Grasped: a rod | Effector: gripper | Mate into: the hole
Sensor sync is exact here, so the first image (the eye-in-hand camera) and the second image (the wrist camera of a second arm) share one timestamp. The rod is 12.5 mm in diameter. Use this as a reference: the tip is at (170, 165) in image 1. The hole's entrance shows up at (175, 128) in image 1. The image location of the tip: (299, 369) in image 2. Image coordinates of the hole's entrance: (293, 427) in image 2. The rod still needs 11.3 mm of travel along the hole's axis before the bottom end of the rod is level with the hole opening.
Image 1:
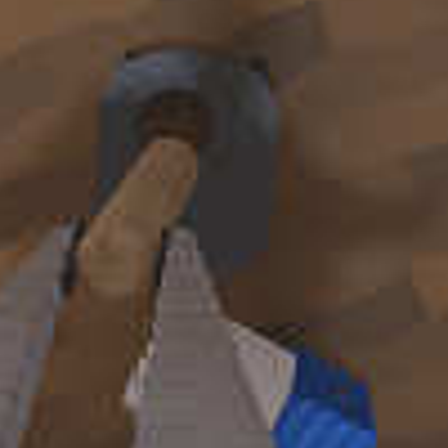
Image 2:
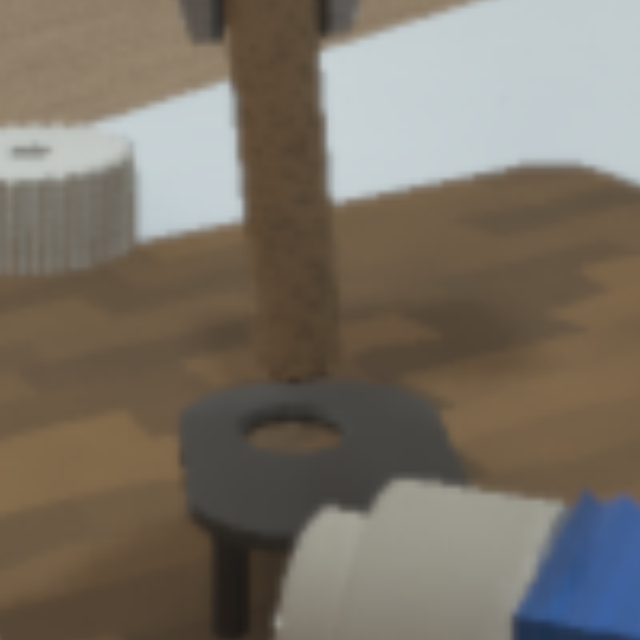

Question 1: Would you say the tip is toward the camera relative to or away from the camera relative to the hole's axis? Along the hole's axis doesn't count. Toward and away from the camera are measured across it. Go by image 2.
toward

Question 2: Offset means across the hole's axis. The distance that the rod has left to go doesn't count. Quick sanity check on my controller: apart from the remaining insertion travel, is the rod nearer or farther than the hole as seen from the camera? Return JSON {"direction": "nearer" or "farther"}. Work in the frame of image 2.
{"direction": "nearer"}

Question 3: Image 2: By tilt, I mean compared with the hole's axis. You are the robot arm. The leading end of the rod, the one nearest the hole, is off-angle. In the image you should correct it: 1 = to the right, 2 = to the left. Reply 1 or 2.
2

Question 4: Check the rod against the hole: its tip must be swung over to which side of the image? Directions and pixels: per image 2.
Left
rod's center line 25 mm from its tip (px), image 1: (150, 199)
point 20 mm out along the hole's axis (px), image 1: (167, 151)
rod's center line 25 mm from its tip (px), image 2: (286, 203)
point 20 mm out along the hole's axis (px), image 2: (294, 299)
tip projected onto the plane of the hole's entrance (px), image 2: (298, 441)
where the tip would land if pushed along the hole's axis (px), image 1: (174, 152)
